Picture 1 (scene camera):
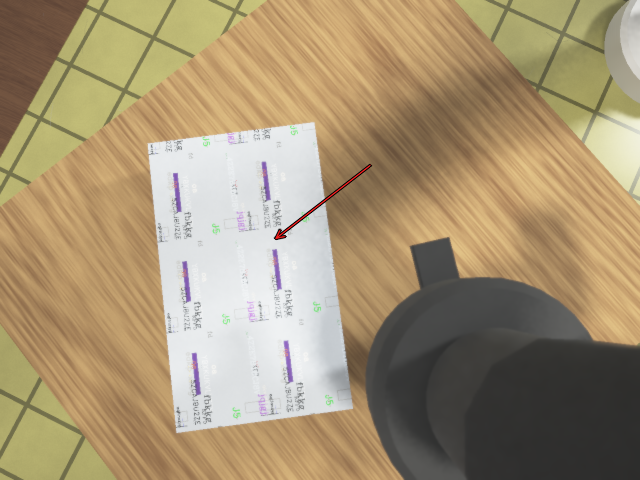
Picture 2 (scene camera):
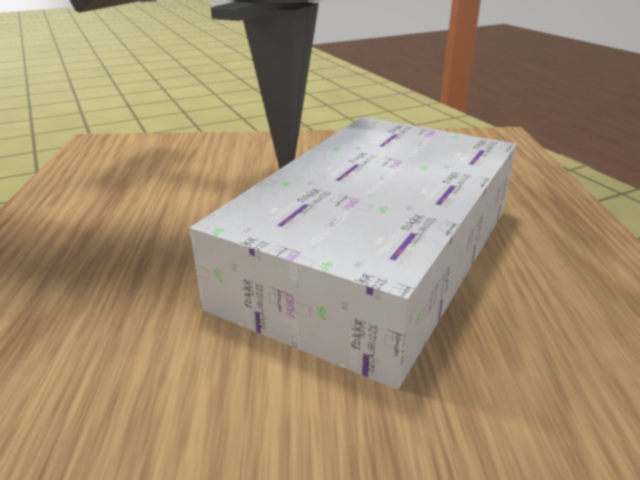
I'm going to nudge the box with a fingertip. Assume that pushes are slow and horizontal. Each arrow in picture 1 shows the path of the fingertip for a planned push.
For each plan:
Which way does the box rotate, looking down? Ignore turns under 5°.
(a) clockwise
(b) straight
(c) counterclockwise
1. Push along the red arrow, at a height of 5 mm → c
